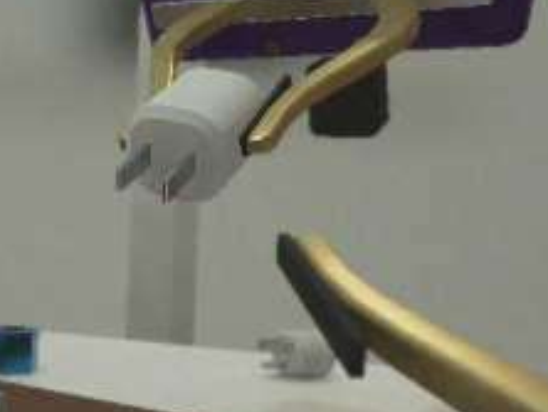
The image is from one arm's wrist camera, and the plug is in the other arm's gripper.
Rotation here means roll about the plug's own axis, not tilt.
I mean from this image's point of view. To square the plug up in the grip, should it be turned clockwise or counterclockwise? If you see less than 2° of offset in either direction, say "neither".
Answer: Counterclockwise
